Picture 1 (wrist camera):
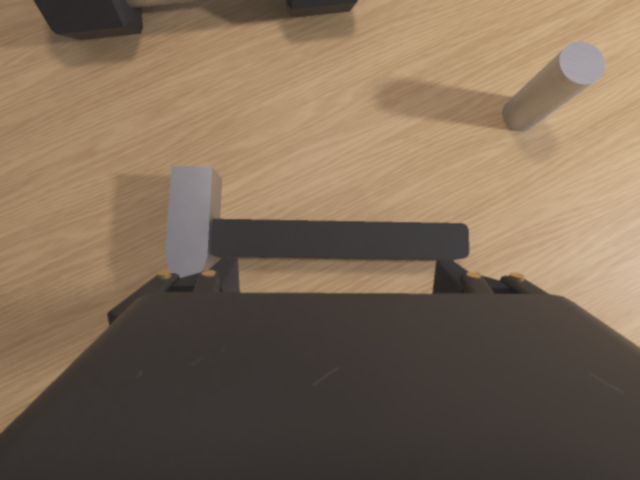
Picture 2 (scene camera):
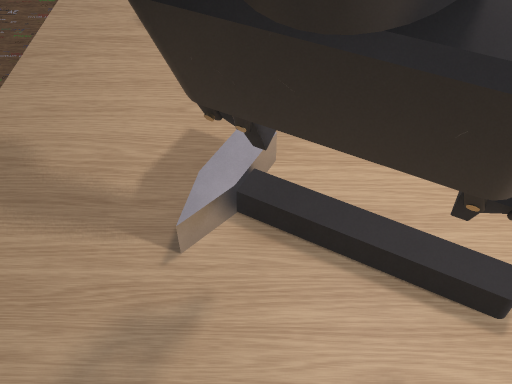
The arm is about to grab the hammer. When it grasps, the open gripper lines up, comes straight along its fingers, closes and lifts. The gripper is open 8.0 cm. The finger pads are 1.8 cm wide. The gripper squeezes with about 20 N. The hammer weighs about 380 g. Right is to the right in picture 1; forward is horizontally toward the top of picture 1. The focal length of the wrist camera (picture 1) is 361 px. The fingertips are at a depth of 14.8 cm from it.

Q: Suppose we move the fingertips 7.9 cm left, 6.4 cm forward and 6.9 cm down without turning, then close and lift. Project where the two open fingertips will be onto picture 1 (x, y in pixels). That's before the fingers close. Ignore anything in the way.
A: (136, 176) and (266, 178)

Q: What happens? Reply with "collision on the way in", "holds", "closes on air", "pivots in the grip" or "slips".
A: holds
